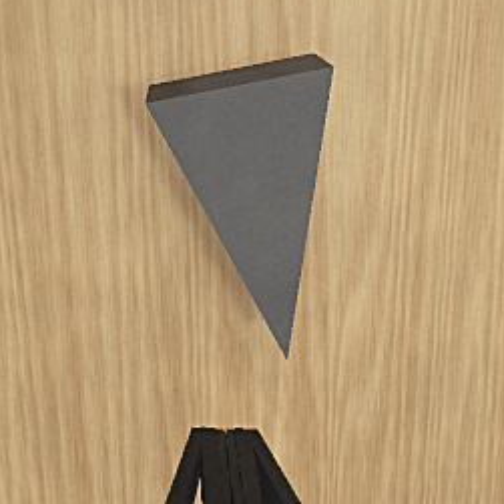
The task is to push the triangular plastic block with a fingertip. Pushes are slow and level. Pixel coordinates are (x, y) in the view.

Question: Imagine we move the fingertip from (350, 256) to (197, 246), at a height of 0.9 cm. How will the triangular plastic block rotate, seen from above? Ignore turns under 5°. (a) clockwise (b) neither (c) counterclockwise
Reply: a
